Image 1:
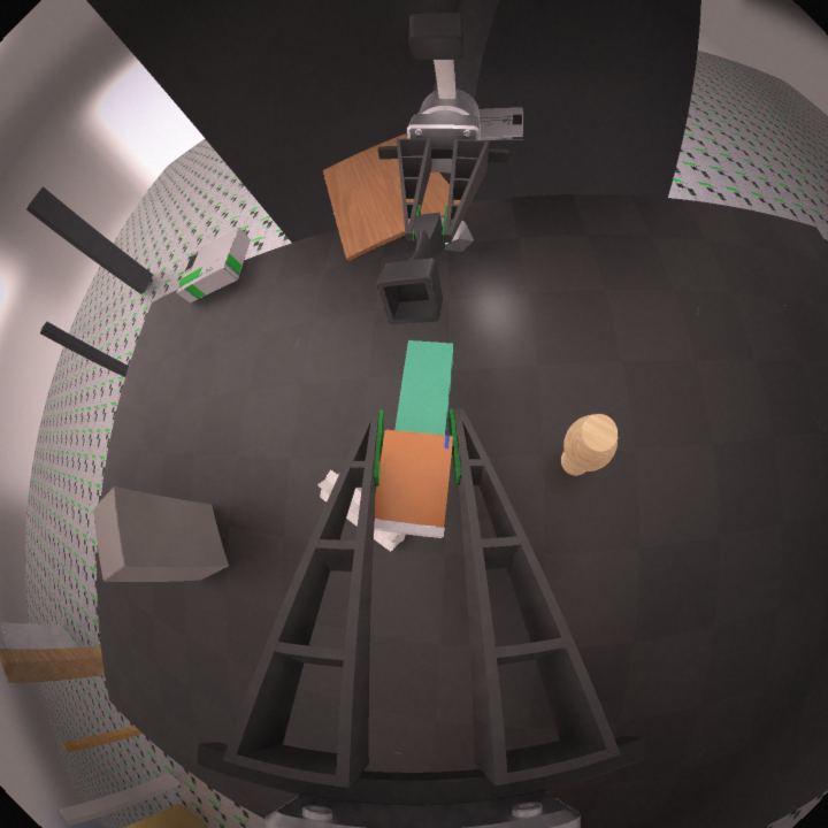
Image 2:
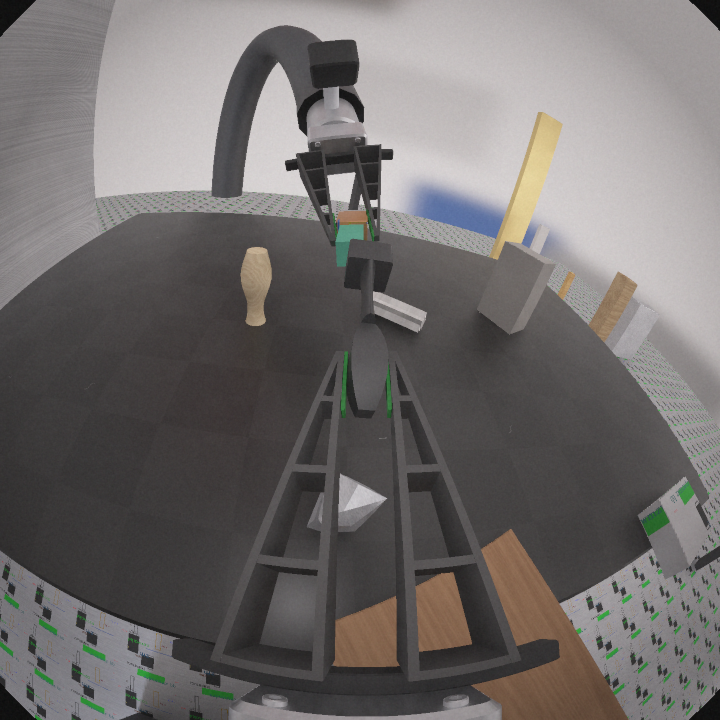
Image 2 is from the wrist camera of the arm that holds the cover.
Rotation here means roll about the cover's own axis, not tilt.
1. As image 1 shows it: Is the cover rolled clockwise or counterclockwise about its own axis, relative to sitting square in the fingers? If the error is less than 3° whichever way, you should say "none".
Counterclockwise
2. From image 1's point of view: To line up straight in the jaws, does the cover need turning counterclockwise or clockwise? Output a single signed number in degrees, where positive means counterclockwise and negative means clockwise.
-10
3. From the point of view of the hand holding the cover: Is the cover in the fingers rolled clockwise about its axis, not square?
Yes
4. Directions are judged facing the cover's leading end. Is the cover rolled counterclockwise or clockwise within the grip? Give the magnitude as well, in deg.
10° counterclockwise
